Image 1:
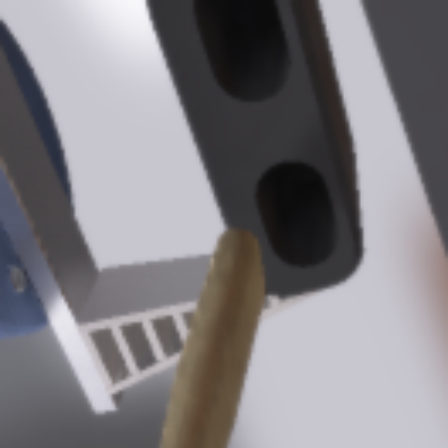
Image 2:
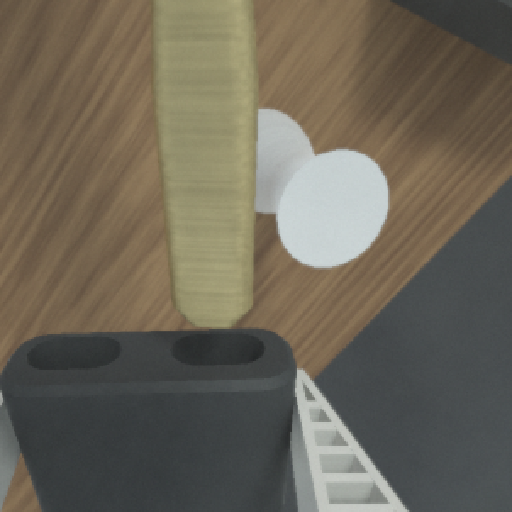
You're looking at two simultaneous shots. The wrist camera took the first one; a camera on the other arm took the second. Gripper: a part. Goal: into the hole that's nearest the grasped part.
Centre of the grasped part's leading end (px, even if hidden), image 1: (245, 256)
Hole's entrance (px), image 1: (297, 216)
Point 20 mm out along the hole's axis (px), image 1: (297, 275)
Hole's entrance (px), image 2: (217, 348)
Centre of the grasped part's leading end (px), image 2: (212, 320)
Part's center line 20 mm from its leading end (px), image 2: (208, 218)
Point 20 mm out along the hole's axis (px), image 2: (216, 260)
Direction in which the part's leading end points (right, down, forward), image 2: [0.03, 0.76, 0.65]
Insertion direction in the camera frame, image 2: [0.02, 0.82, 0.57]
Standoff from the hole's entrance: 12 mm
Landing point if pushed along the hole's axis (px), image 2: (213, 371)
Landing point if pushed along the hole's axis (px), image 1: (248, 223)

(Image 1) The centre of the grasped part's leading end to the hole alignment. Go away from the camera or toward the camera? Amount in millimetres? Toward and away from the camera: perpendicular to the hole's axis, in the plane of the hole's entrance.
Toward, 2 mm

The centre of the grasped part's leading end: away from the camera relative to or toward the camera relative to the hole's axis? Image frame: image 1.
Away

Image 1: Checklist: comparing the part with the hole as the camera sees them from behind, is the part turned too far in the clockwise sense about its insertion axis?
Yes

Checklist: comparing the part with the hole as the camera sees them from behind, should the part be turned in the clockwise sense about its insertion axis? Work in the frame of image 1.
No

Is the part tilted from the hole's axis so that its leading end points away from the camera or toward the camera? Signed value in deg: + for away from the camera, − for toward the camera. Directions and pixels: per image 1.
-1

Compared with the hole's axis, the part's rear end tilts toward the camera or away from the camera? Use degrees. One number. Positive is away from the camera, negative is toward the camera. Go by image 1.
+1

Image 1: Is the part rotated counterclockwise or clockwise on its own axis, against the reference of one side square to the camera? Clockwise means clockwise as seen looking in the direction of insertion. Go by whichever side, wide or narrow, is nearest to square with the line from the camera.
Counterclockwise

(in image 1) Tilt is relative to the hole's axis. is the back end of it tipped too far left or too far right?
left

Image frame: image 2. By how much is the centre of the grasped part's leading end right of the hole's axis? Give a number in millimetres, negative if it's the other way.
-1

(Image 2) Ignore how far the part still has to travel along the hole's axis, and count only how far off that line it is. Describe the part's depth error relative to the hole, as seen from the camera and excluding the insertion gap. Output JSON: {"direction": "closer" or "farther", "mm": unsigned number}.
{"direction": "closer", "mm": 9}

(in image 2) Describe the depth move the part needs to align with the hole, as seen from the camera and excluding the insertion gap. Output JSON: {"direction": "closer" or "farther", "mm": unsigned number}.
{"direction": "farther", "mm": 9}
